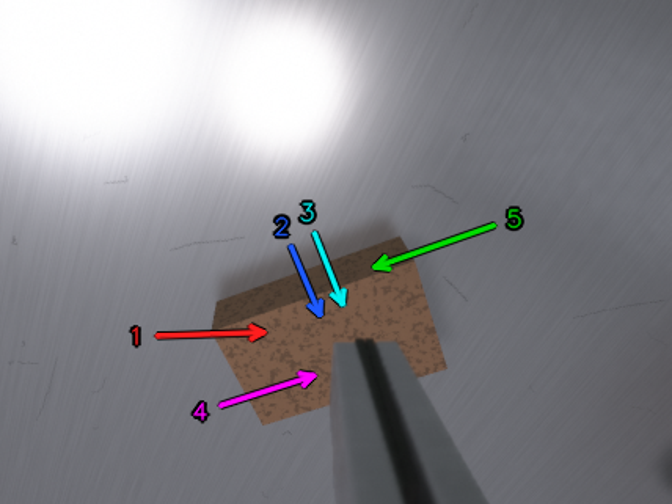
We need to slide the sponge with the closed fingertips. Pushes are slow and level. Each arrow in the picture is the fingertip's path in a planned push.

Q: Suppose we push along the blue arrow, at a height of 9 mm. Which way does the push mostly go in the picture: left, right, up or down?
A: down

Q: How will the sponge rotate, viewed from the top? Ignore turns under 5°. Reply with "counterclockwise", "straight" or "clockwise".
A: straight
